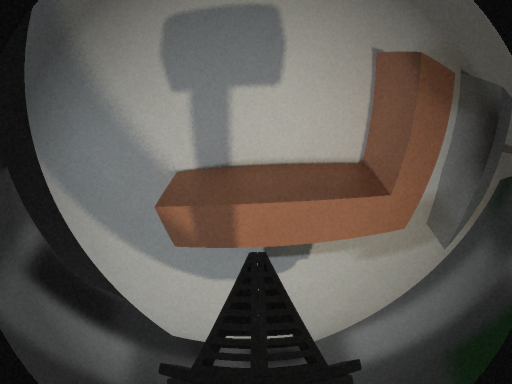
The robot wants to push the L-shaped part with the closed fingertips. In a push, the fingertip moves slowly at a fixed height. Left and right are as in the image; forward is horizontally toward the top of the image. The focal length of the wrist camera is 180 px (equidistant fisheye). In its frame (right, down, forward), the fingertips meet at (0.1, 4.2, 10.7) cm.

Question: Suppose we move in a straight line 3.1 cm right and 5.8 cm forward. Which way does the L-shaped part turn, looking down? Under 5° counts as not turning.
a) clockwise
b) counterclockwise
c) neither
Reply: c

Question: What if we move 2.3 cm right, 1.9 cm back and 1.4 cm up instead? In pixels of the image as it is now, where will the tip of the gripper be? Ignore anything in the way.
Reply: (291, 289)
